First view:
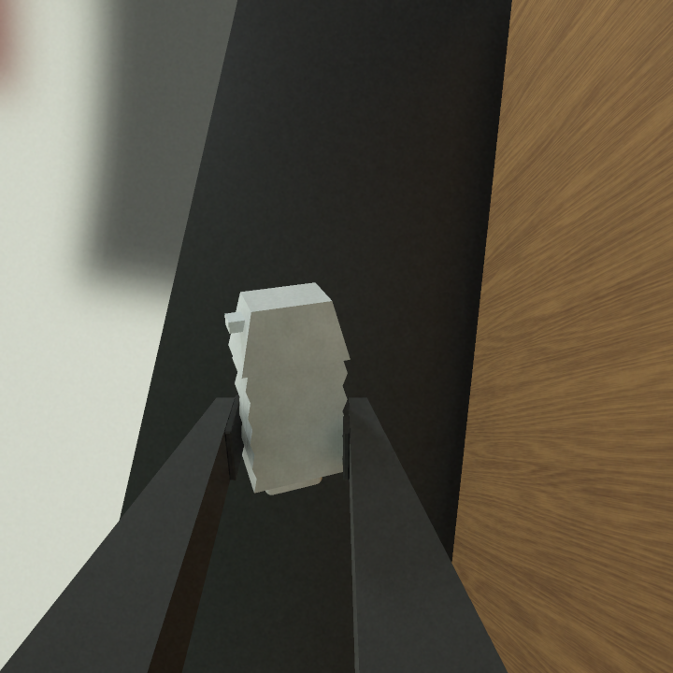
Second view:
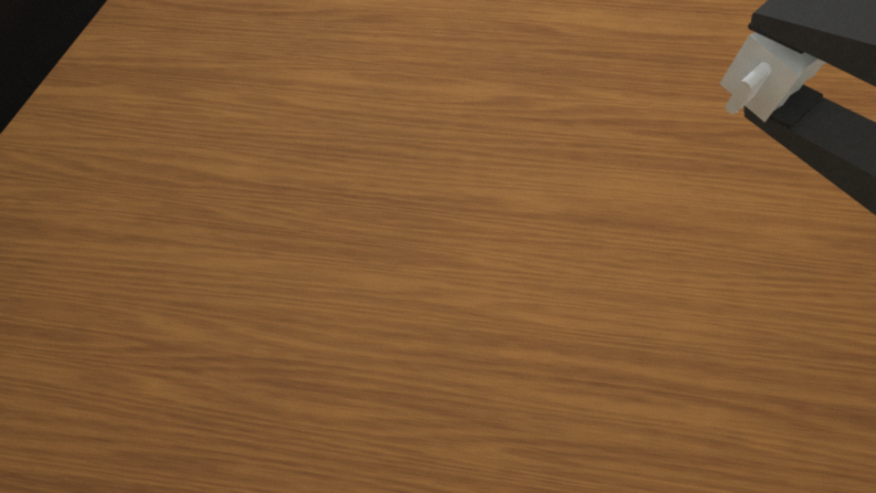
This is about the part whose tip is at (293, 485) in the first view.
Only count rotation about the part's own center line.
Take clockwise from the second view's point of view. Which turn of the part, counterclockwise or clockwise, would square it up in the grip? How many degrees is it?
counterclockwise, 20°
